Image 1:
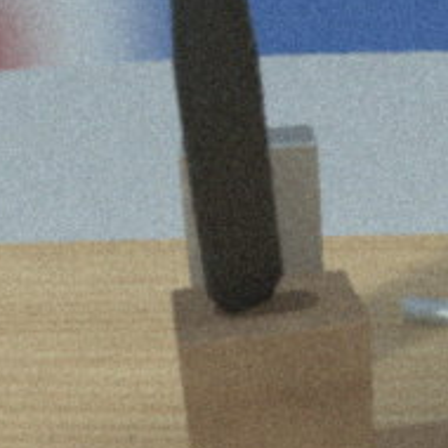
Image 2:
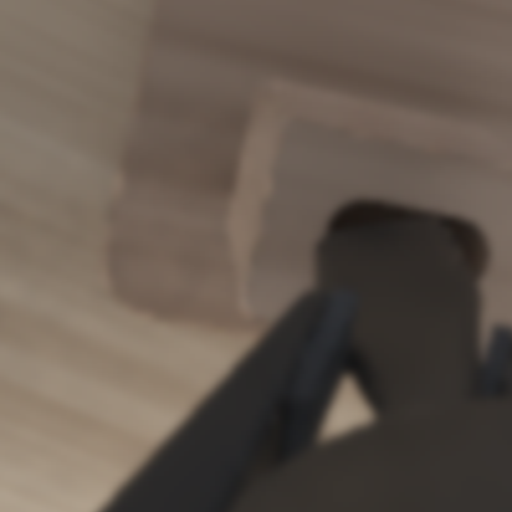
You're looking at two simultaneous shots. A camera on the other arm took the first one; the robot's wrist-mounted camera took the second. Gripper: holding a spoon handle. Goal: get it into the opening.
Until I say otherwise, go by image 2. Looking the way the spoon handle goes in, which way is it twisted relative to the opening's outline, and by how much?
Counterclockwise, 22°
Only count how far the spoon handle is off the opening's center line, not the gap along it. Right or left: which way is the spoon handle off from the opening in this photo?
It's off to the left.
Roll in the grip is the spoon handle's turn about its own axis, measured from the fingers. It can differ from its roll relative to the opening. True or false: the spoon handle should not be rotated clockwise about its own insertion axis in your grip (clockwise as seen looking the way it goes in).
False
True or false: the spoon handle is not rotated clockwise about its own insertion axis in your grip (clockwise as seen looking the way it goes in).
True
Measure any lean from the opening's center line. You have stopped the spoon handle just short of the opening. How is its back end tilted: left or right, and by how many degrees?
Left, 3°
